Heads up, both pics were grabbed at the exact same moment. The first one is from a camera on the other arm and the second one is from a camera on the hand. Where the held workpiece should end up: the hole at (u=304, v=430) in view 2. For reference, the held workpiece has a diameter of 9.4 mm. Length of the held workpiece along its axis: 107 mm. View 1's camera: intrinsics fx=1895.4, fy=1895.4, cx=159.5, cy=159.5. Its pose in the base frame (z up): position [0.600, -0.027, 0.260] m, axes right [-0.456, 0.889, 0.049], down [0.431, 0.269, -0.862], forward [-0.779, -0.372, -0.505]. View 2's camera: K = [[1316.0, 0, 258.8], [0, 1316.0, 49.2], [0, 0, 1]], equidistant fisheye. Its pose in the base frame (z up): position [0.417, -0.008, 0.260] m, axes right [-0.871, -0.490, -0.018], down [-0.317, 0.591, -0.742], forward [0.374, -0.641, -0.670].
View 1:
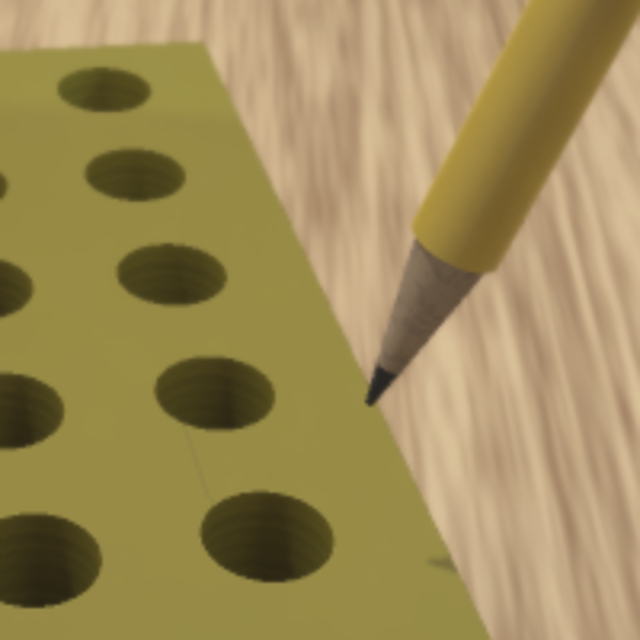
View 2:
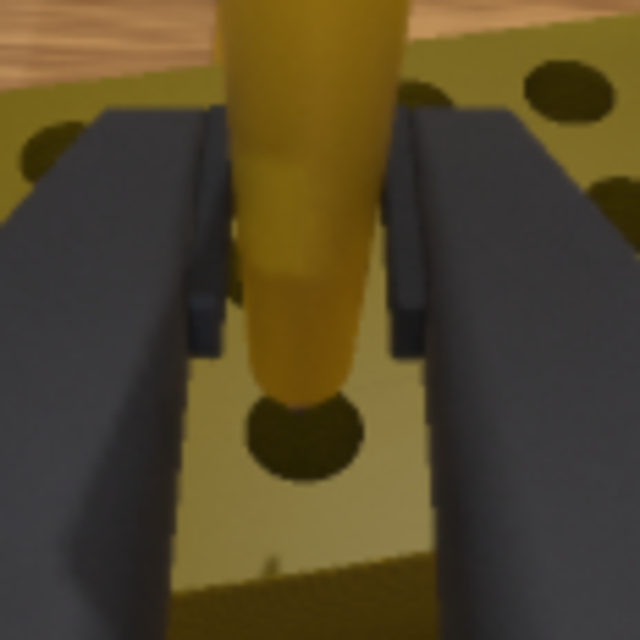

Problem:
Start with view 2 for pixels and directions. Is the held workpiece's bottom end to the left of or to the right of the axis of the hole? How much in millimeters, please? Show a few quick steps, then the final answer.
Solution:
Lower end at (298, 411), hole at (304, 430)
Gap along the axis ≈ 18.5 mm
Pushed straight in, it lands at (297, 495)
Its miss has a component of 5.6 px to the left
Scale that way ≈ 8.56 px/mm
Offset = 5.6 / 8.56 = 0.7 mm
=> 0.7 mm left

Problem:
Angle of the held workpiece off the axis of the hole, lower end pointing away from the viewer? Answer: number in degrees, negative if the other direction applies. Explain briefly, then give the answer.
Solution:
If it were straight, the held workpiece would be seen about 32° from end-on
It's seen about 14° from end-on
Its tail end leans 32 - 14 = 18° toward the viewer, so its lower end points away from the viewer
=> 18

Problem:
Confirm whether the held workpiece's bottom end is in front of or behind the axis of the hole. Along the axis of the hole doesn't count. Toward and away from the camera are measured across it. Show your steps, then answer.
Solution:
View 2: lower end at (298, 411), hole at (304, 430)
View 1: lower end at (369, 403), hole at (267, 535)
Let g be the gap along the axis, d the offset away from view 2's camera, and s the offset to the right in view 2
s ≈ -0.7 mm
In view 2 it looks 2.1 mm out along the axis: 0.52 g + 0.85 d = 2.1
In view 1 it looks 14.2 mm out along the axis: 0.75 g - 0.08 d + 0.65 s = 14.2
Solving: g = 18.6 mm, d = -8.9 mm
=> In front
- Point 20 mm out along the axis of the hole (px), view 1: (282, 384)
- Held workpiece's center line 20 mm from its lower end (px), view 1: (454, 246)
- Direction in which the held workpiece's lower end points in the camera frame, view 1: [-0.36, 0.81, 0.46]
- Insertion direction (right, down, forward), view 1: [-0.05, 0.86, 0.51]
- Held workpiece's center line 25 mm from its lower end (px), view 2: (301, 341)
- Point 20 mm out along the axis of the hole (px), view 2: (305, 334)
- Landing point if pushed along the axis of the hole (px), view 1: (350, 542)
